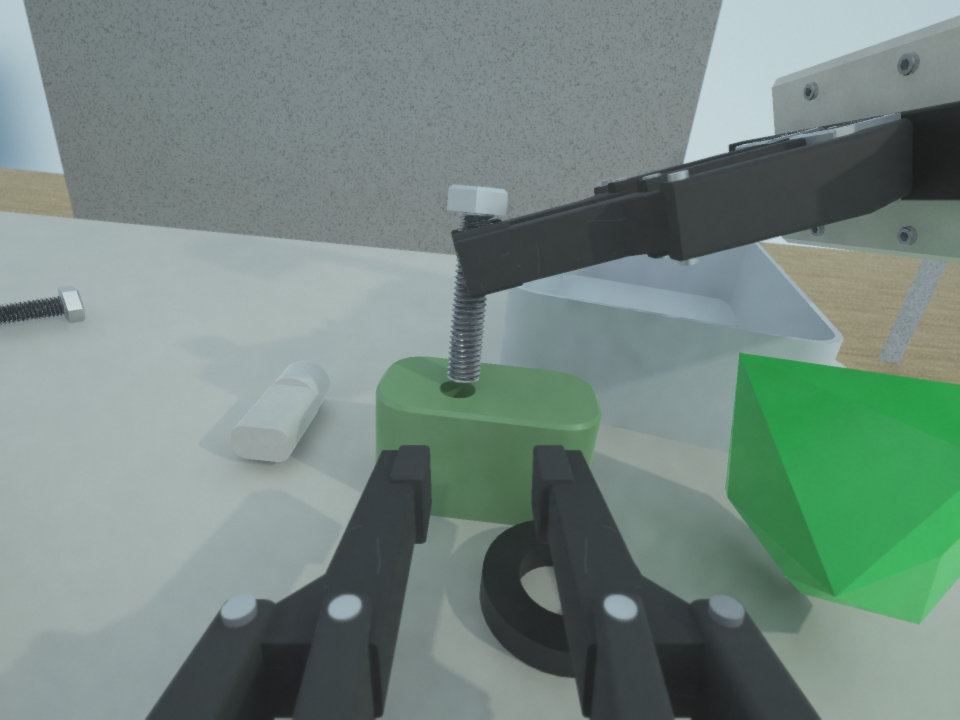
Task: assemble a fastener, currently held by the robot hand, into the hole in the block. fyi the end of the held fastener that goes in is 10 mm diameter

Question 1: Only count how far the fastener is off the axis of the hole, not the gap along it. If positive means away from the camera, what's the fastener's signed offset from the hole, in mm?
+3.4 mm
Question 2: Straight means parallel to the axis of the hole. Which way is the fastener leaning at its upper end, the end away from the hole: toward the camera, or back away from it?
Back away from it
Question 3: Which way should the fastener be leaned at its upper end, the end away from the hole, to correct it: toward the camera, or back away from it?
Toward the camera
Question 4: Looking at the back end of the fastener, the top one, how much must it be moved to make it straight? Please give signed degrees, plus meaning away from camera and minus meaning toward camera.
-9°
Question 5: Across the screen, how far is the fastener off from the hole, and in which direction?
1.4 mm to the right
